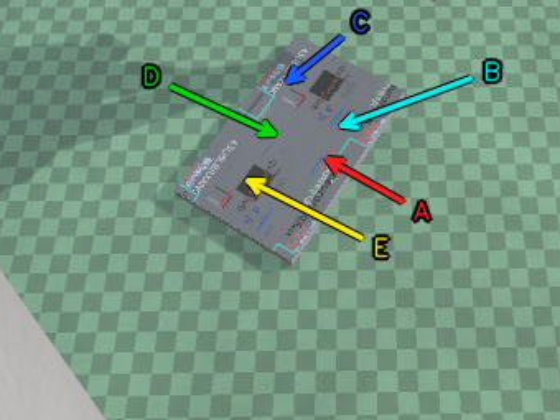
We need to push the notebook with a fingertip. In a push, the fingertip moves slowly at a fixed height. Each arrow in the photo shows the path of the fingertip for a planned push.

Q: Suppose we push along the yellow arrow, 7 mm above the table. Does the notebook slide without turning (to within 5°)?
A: No.
